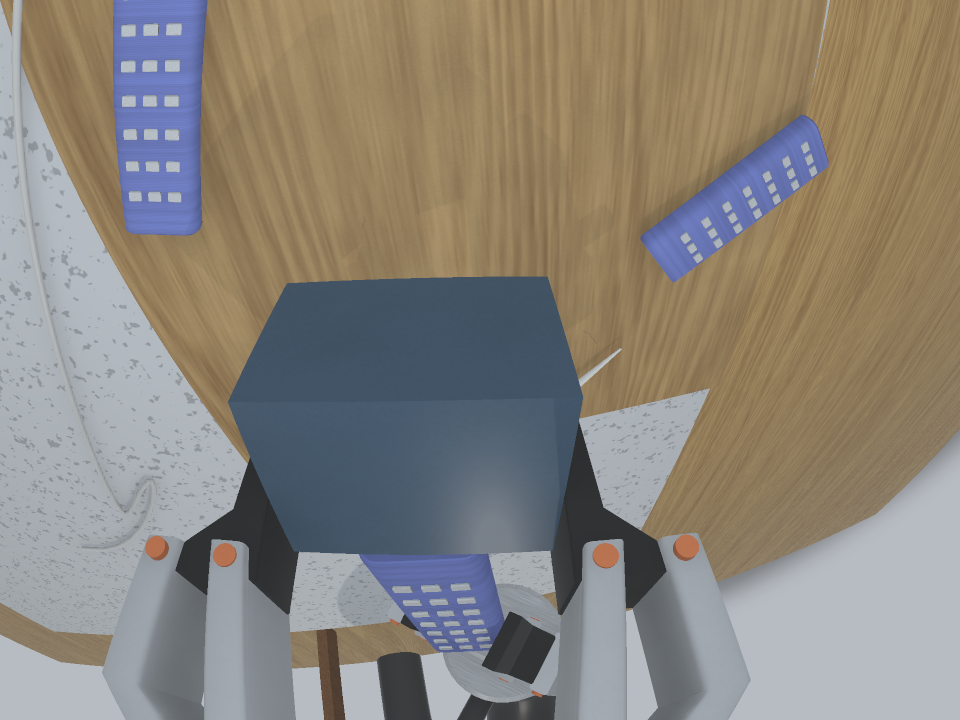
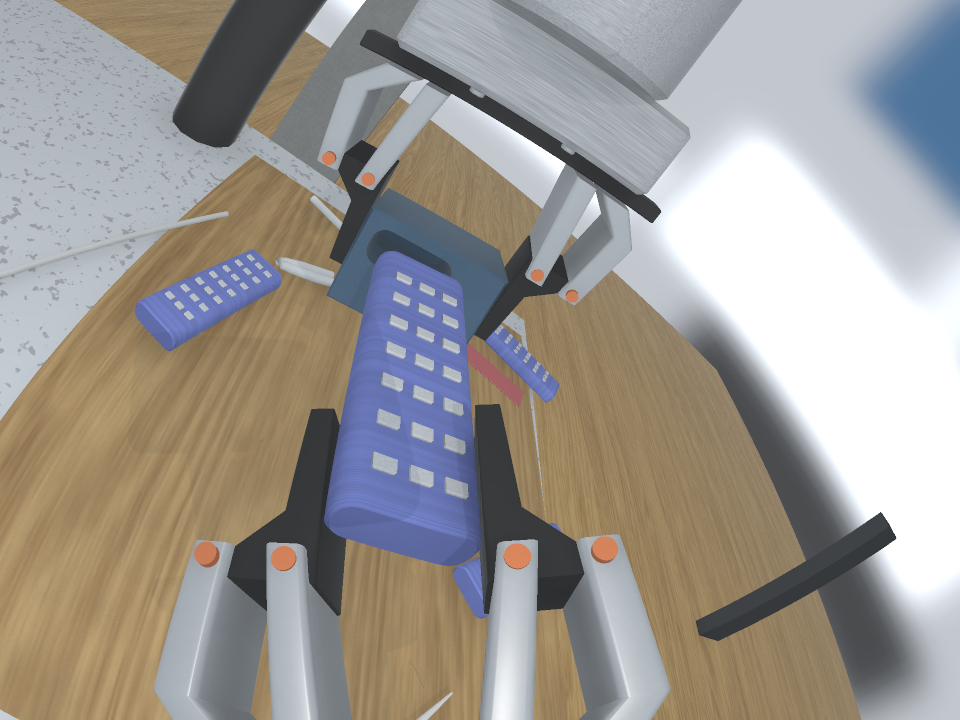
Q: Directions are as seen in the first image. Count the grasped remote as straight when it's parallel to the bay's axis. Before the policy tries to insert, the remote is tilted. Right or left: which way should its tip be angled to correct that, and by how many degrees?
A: Right, 8.1 degrees
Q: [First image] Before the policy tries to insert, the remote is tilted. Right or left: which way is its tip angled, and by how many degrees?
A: Left, 8.1 degrees
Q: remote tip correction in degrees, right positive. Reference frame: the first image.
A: 8.1
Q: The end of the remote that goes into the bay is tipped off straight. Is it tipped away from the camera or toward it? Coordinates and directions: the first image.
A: toward
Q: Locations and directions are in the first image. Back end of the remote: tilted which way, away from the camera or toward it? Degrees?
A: Away from the camera, 6.4°
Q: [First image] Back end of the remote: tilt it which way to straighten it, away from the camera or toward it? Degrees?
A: Toward the camera, 6.4°
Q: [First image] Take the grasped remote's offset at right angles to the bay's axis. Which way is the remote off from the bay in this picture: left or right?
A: right
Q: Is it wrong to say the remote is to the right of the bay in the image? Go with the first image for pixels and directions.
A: No
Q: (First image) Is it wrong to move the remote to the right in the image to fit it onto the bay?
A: Yes
